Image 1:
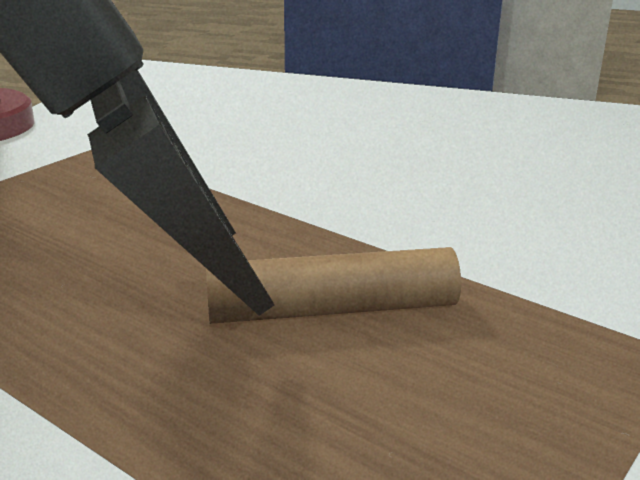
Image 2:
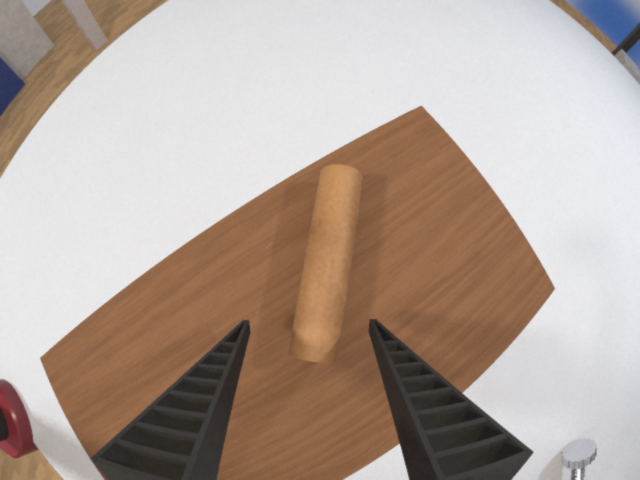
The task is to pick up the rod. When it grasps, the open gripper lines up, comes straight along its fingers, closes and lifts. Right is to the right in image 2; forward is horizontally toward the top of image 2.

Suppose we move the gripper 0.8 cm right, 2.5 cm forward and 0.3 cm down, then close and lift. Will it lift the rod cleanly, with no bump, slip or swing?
Yes

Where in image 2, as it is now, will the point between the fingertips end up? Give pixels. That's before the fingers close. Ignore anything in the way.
(323, 286)
